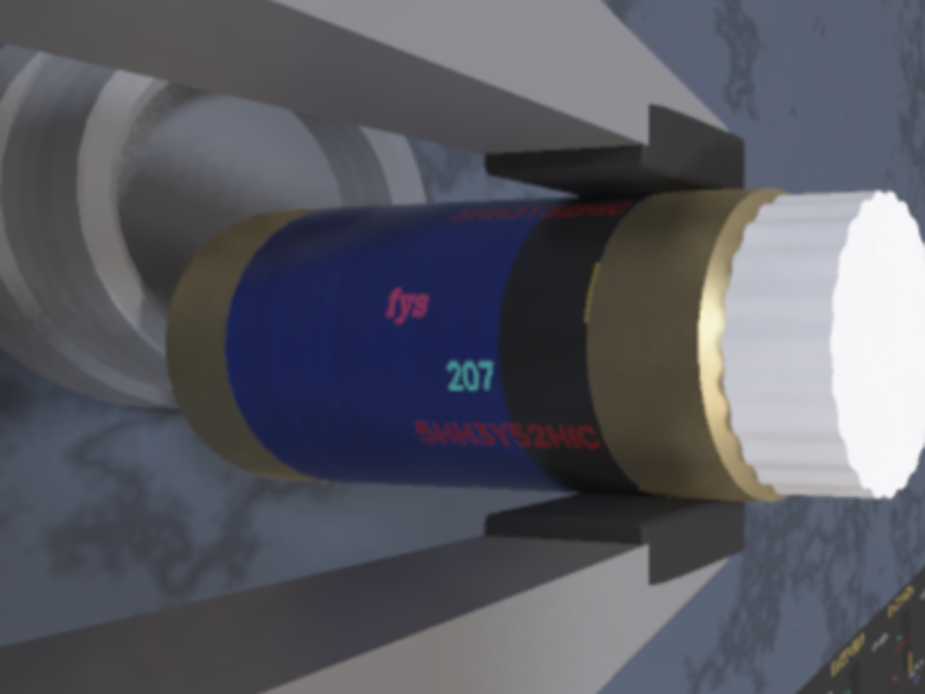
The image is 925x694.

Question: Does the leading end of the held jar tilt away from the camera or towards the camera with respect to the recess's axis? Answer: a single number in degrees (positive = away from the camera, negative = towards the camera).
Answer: 0

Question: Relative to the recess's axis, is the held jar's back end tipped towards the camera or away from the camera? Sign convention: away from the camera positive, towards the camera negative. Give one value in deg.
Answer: 0

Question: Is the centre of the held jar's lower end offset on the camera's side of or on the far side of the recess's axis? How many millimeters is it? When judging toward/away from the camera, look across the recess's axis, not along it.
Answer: Camera's side, 3.2 mm

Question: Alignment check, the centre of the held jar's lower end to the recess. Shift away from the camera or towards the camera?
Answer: Away
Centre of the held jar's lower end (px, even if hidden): (293, 344)
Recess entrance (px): (285, 211)
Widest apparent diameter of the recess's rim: 307 px
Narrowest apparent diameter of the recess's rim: 263 px
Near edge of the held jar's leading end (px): (170, 356)
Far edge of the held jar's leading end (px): (390, 335)
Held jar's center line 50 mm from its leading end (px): (606, 344)
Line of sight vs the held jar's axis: 41°

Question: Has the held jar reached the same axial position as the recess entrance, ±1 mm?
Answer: No
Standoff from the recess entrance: 3.3 mm
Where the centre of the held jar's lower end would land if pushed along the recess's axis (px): (275, 344)
